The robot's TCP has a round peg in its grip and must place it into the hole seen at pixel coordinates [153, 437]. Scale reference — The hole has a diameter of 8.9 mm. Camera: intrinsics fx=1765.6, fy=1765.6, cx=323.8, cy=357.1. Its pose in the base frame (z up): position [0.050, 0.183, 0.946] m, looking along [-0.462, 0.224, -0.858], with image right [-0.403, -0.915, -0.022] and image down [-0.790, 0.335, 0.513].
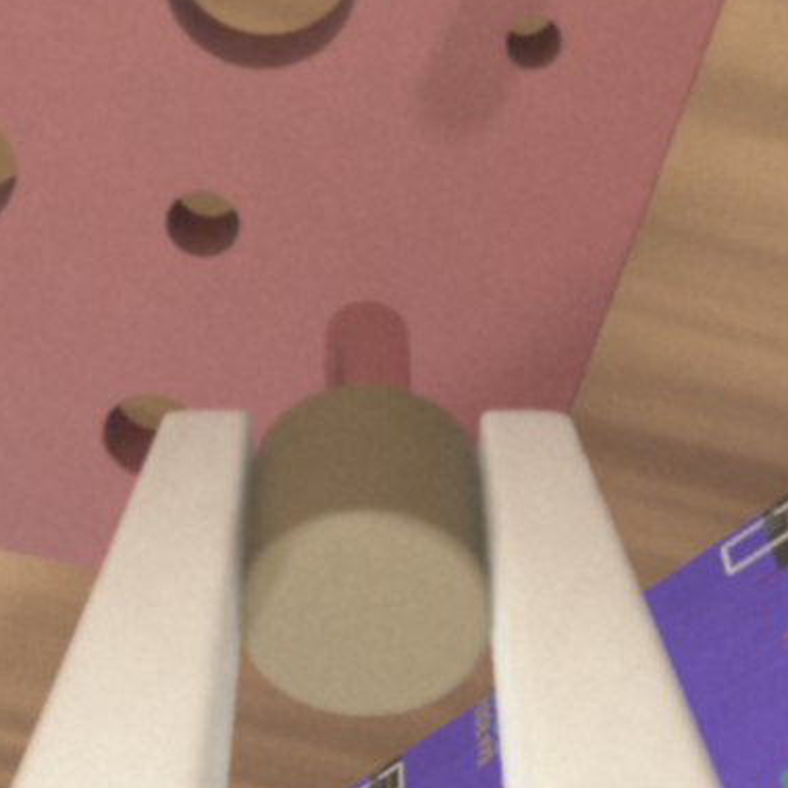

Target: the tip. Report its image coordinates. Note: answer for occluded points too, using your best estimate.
(366, 337)

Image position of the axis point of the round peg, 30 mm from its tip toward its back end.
(366, 562)

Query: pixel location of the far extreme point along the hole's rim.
(150, 478)

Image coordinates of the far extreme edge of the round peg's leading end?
(361, 373)

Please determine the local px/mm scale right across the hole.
11.2

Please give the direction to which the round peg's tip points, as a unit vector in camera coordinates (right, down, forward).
[0.02, -0.50, 0.86]

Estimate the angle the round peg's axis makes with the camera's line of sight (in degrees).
30°

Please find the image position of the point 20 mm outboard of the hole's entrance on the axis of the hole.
(126, 575)

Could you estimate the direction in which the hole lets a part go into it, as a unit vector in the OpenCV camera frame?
[0.02, -0.51, 0.86]

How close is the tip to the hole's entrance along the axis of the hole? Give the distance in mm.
8.3 mm

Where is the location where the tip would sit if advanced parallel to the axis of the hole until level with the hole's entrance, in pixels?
(366, 288)

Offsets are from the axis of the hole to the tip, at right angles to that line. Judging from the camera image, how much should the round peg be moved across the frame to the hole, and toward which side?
17.1 mm toward the left

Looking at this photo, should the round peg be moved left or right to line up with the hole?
It should be moved left.

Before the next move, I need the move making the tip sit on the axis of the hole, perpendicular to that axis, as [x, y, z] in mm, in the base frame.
[-6.5, 23.5, 0.0]

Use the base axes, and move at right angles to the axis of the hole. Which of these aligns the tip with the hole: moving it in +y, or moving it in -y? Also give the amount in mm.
+y, 23.5 mm

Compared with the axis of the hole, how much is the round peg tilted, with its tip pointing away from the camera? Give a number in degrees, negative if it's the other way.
1

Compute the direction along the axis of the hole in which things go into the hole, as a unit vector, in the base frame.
[0.00, 0.00, -1.00]

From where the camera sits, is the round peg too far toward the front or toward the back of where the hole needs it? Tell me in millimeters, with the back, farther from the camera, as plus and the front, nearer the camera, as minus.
-17.4 mm

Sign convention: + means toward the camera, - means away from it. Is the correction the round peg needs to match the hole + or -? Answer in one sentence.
The correction is -.
